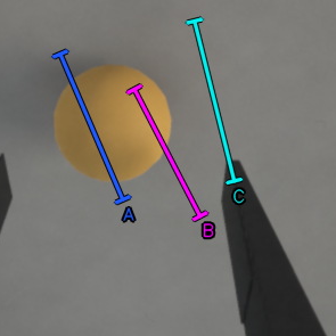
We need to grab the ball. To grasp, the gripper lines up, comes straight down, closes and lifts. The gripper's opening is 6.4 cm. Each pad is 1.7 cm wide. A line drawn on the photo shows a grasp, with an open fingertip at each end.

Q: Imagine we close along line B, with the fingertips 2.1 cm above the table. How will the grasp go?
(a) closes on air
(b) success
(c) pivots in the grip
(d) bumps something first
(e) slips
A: d
